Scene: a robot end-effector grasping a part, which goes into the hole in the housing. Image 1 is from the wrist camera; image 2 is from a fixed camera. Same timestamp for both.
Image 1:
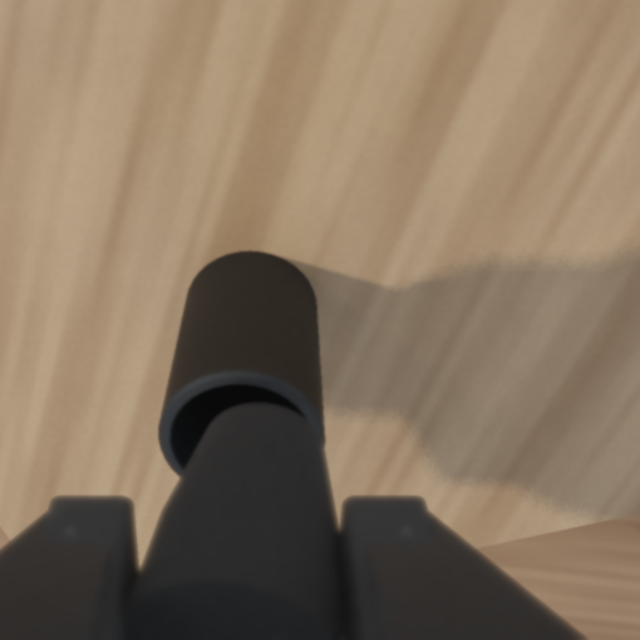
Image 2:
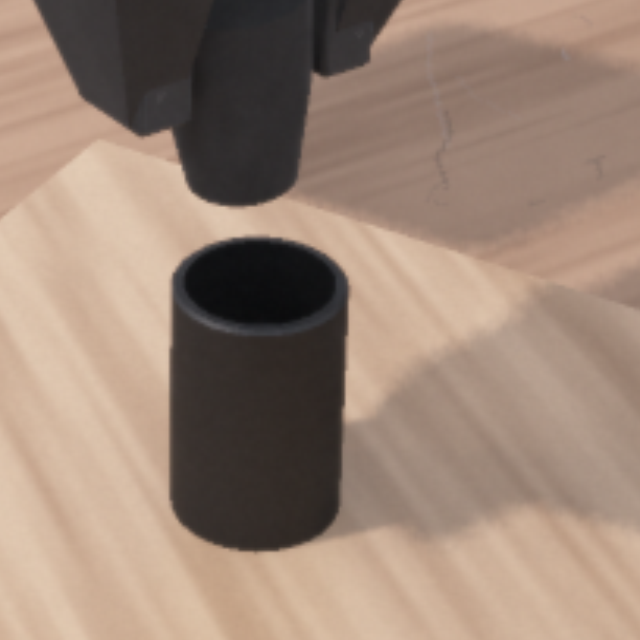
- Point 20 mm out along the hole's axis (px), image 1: (229, 592)
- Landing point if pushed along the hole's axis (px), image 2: (240, 246)
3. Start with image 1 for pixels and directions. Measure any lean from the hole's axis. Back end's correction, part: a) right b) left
a
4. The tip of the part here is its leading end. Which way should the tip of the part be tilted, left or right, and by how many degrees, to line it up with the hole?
Left, 5 degrees
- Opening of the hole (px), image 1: (241, 441)
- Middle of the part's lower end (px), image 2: (241, 174)
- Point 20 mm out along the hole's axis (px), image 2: (263, 113)
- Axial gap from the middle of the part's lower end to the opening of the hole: 9 mm
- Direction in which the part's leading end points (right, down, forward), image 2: [0.12, 0.82, 0.56]
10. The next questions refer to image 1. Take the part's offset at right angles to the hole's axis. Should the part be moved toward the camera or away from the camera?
away from the camera
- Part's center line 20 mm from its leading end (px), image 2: (230, 8)
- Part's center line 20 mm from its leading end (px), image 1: (233, 631)
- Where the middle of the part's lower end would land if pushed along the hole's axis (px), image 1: (266, 395)
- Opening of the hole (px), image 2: (259, 282)
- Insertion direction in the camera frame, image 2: [0.04, 0.85, 0.53]
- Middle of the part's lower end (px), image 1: (263, 452)
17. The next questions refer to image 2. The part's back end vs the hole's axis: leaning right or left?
Left
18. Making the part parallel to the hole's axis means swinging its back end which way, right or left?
Right
